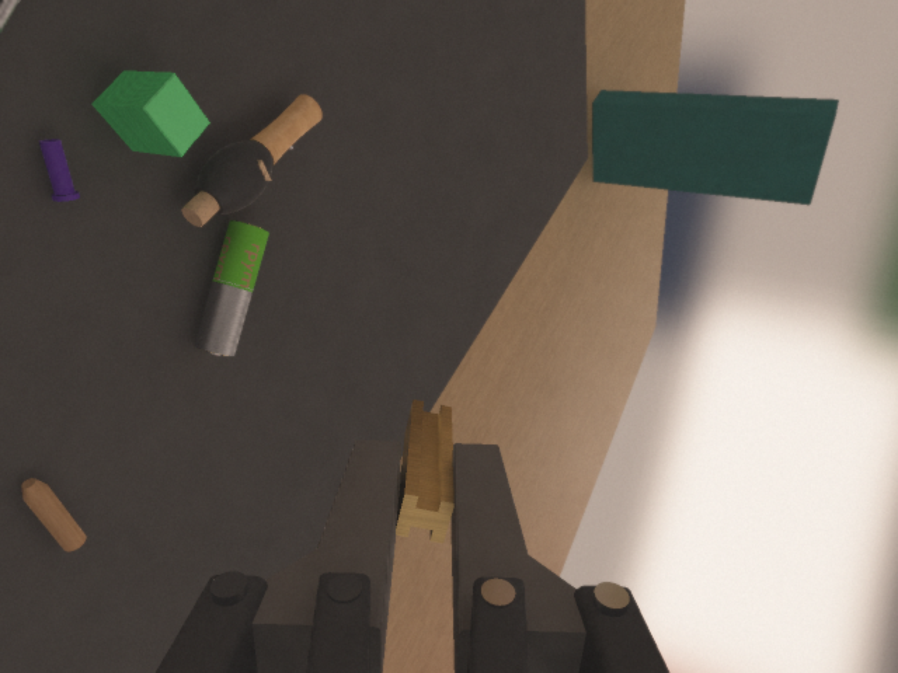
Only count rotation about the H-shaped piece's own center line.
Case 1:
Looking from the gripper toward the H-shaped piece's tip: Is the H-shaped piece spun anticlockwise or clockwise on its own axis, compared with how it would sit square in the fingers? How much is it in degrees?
11° clockwise
